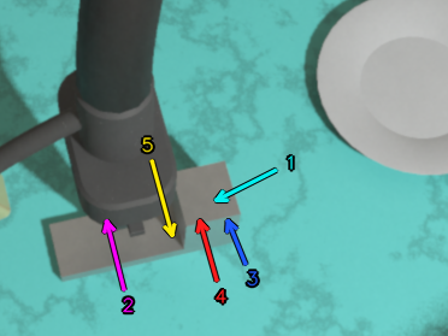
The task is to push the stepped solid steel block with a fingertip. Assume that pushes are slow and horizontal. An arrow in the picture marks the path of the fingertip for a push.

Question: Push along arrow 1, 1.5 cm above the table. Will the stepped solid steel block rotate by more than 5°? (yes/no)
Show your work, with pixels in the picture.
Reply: The push goes from [275, 170] to [216, 200].
In the picture, it goes mostly left.
The center of mass is at [176, 218].
The push's line passes through the center of mass.
Pushing left, through the center of mass, slides it with almost no turn.
Answer: no
